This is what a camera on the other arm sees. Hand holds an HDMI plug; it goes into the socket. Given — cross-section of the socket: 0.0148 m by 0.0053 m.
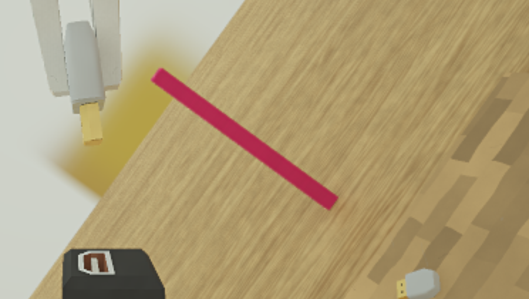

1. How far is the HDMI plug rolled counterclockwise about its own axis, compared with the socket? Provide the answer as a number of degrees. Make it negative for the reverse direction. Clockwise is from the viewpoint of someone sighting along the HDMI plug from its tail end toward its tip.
-1
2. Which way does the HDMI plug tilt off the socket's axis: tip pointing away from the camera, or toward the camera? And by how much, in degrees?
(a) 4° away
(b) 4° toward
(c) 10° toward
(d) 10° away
c
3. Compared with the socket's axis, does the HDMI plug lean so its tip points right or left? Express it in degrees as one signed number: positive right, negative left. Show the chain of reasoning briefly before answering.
Tip at (92, 143)
20 mm back along its center line: (82, 65)
If it were straight, that would be at (91, 62)
The difference has a component of 9.4 px left
At about 3.96 px/mm, that's 9.4 / 3.96 = 2.4 mm
Its tail end leans asin(2.4 / 20) = 7° that way, so its tip points right
Final answer: 7
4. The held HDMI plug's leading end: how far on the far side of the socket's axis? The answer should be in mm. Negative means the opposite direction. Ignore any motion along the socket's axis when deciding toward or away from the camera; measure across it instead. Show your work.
Tip at (92, 143), socket at (95, 262)
Gap along the axis ≈ 26.3 mm
Pushed straight in, it lands at (94, 252)
Its miss has a component of 10.1 px away from the camera
Scale that way ≈ 1.26 px/mm
Offset = 10.1 / 1.26 = 8.0 mm
Final answer: 8.0
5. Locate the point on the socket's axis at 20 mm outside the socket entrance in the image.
(93, 173)
